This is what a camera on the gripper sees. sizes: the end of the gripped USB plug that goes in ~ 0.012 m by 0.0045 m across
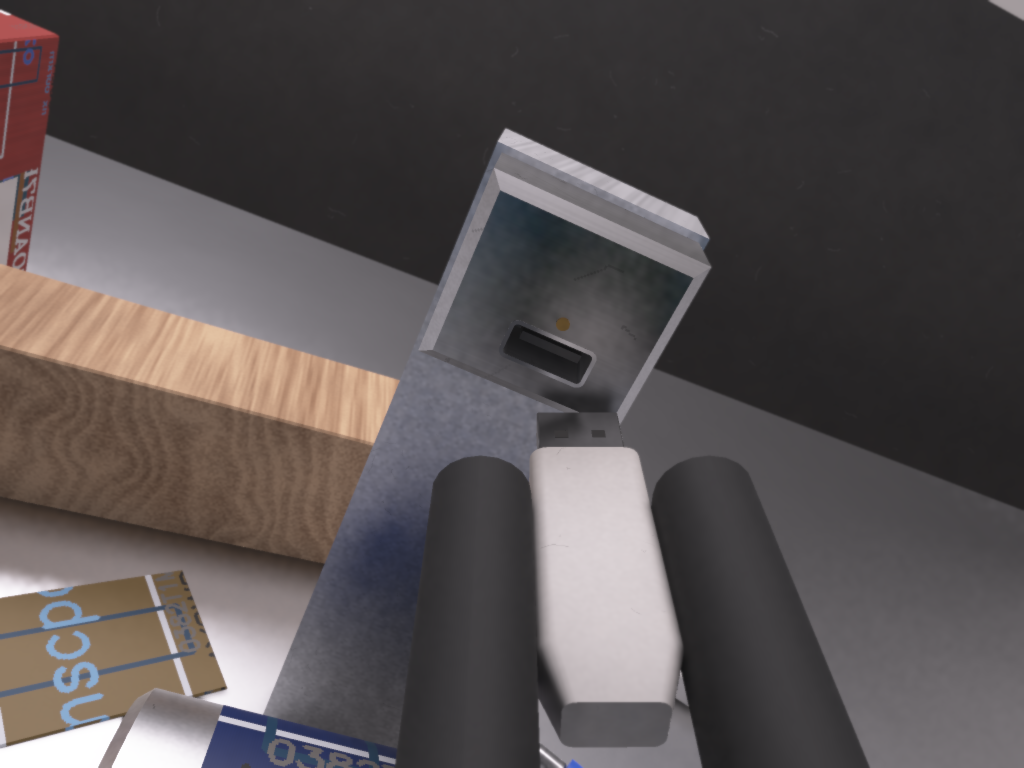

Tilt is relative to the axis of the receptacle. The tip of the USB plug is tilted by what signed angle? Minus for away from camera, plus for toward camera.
+6°

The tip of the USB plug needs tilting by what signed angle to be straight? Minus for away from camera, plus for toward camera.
-6°

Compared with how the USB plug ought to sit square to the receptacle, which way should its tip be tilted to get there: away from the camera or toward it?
Away from the camera

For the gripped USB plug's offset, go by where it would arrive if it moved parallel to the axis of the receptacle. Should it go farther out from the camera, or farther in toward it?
Farther in toward the camera, 9.8 mm.

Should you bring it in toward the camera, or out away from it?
In toward the camera

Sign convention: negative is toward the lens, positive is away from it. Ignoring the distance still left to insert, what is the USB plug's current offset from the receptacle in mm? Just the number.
9.8

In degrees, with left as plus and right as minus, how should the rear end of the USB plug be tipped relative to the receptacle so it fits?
+5°

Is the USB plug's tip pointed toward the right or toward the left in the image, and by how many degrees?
Toward the left, 5°

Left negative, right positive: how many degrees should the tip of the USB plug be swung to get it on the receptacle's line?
5°

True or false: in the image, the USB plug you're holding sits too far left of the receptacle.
False

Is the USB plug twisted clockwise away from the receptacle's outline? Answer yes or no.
No

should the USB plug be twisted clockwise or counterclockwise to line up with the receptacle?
clockwise

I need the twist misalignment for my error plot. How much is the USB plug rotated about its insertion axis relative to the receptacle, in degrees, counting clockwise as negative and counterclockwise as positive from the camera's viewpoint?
23°
